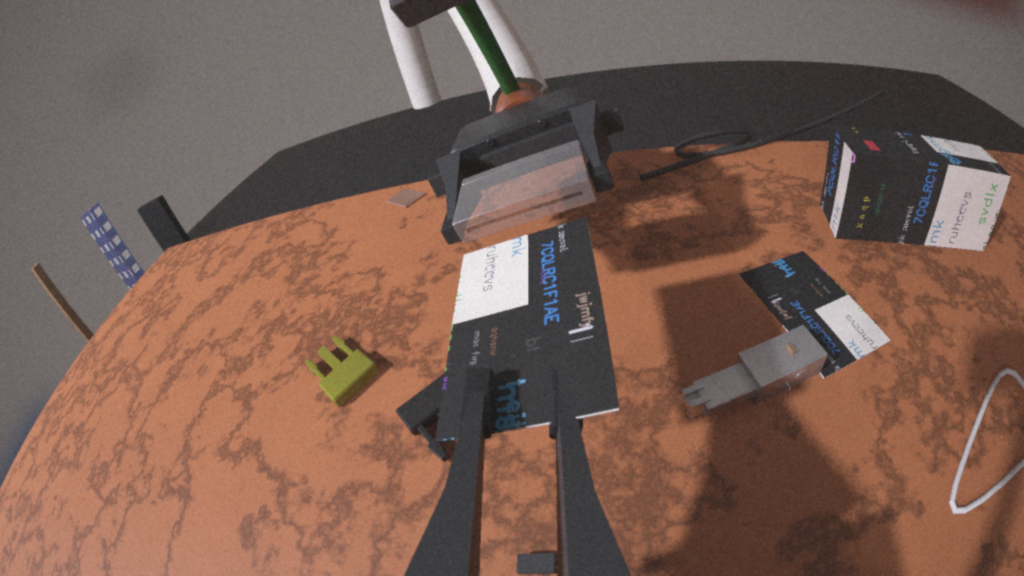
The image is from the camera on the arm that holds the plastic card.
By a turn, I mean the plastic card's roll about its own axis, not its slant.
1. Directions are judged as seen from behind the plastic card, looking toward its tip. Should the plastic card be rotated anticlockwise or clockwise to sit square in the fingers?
clockwise

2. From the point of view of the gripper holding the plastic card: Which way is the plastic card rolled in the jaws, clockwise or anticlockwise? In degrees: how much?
22 deg anticlockwise
